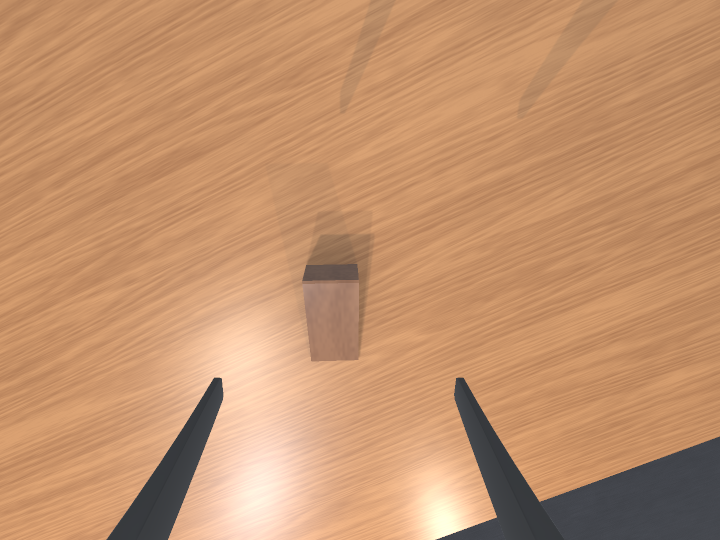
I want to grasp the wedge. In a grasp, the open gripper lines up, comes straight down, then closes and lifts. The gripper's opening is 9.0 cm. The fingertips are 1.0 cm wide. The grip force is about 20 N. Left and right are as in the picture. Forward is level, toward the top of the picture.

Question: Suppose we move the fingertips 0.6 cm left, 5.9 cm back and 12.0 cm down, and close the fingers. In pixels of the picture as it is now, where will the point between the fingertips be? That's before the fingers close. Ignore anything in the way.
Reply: (334, 352)

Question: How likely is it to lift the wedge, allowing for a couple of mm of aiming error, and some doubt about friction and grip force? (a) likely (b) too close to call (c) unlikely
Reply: b

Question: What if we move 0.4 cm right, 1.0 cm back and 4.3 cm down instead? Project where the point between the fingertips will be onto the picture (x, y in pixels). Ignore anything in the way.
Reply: (348, 349)

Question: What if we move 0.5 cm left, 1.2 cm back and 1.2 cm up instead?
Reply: (326, 433)
